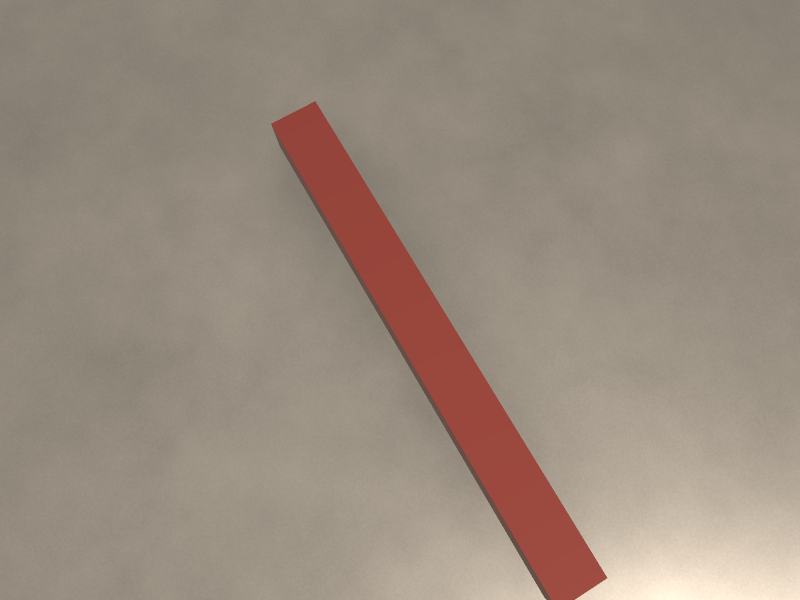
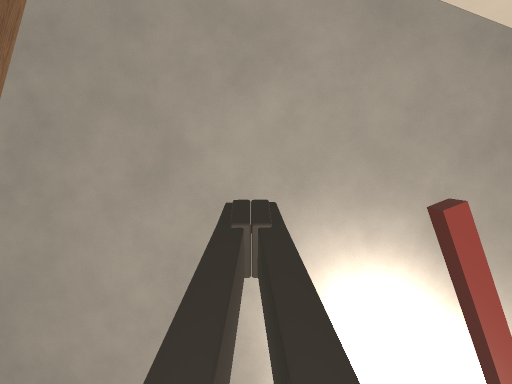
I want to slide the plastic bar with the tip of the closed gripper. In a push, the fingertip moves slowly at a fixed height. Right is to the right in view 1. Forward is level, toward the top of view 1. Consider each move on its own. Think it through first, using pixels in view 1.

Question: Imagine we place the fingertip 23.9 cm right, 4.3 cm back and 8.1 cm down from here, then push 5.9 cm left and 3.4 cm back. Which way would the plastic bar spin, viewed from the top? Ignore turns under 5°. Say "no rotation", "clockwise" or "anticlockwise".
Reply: Center of mass: (423, 336)
Path: (551, 279) to (388, 373)
Looking along the push, its line passes 0.6 cm left of the center of mass.
Pushing on the left turns it clockwise.
Answer: clockwise

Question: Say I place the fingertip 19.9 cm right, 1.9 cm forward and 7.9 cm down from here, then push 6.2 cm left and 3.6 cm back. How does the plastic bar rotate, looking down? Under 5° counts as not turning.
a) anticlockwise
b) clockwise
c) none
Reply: Center of mass: (423, 336)
Path: (437, 122) to (270, 210)
Looking along the push, its line passes 6.8 cm right of the center of mass.
Pushing on the right turns it counterclockwise.
Answer: a

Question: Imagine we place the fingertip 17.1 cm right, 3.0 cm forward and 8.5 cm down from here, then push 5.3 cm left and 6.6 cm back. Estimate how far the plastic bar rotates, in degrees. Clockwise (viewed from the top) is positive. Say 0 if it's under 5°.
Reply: Center of mass: (423, 336)
Path: (366, 105) to (222, 265)
Looking along the push, its line passes 7.5 cm right of the center of mass.
Pushing on the right turns it counterclockwise.
Answer: -38

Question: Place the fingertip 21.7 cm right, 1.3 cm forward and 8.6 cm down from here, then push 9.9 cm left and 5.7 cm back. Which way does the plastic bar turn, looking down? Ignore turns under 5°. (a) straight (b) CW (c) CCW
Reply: Center of mass: (423, 336)
Path: (482, 145) to (219, 287)
Looking along the push, its line passes 5.4 cm right of the center of mass.
Pushing on the right turns it counterclockwise.
Answer: c
